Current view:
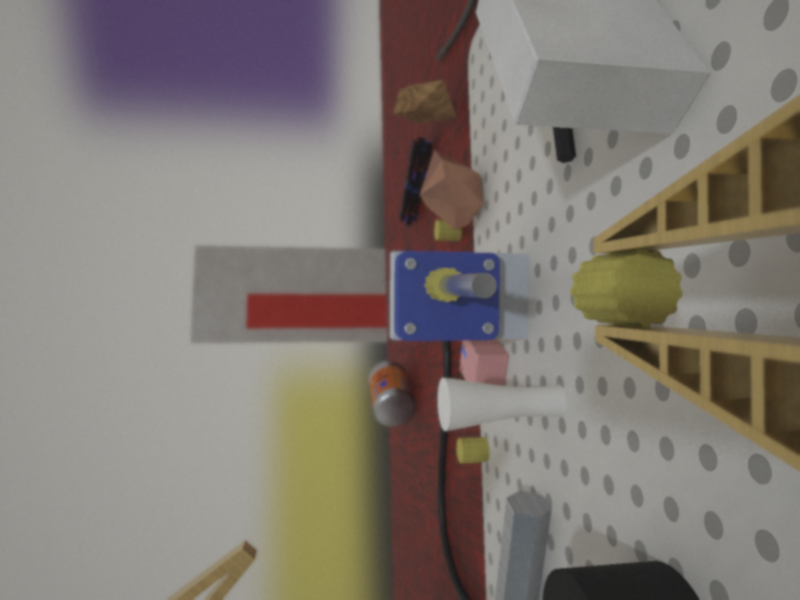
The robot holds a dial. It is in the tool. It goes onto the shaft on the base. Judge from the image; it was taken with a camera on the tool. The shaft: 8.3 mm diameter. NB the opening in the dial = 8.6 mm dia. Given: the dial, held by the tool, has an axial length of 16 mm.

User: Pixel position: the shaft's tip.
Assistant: (484, 285)

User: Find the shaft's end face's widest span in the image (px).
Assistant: 25 px

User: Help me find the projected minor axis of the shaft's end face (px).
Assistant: 24 px

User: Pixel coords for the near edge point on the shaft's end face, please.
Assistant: (472, 285)

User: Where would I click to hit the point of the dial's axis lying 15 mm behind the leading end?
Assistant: (646, 288)

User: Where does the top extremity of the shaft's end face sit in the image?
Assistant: (484, 272)

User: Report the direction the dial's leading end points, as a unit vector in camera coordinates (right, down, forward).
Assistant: [-0.18, -0.01, 0.98]

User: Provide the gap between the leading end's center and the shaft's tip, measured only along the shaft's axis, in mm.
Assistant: 68 mm

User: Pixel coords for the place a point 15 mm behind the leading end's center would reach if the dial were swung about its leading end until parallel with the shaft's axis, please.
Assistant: (645, 290)

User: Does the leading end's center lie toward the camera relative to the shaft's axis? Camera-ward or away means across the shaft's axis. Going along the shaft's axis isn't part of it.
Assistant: No

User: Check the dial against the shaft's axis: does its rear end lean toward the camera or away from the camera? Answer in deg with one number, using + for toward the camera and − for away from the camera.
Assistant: -1

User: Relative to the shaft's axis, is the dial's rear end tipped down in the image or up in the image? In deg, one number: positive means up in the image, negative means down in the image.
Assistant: 1

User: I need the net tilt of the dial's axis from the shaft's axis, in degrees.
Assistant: 2 degrees
